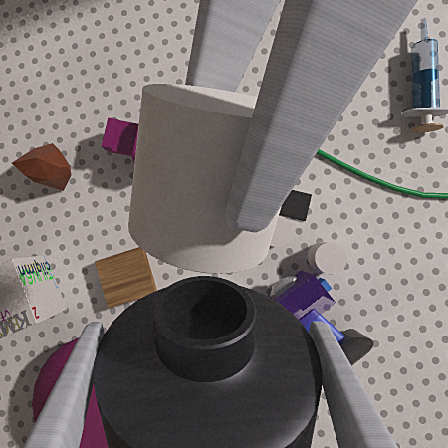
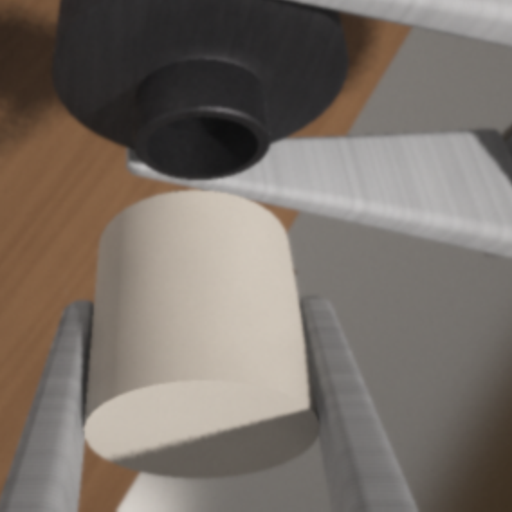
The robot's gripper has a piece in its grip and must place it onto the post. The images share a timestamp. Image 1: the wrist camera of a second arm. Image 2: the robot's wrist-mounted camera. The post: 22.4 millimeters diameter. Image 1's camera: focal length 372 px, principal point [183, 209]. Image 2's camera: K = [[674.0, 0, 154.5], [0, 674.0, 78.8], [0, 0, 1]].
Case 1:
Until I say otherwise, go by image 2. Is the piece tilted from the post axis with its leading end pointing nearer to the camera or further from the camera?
Further
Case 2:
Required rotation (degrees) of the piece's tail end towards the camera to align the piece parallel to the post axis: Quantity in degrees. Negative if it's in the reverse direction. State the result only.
-11.9
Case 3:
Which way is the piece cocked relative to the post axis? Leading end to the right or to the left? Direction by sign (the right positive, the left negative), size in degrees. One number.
-0.6
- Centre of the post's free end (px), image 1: [203, 306]
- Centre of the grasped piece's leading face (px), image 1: [198, 233]
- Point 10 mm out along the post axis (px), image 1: [202, 269]
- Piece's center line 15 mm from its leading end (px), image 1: [212, 161]
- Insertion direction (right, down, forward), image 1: [0.05, 0.88, 0.46]
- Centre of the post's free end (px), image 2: [201, 148]
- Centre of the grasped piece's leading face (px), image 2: [193, 249]
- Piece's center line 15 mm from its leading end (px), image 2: [197, 347]
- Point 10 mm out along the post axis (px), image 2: [204, 204]
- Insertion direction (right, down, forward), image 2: [0.00, -0.79, 0.61]
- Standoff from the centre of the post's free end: 17 mm
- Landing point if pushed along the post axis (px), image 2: [189, 148]
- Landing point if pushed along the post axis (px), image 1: [200, 300]
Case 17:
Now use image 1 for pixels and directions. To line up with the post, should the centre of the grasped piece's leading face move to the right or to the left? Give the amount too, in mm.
Right, 1 mm
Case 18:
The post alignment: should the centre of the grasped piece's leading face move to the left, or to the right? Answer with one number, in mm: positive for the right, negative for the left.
+1
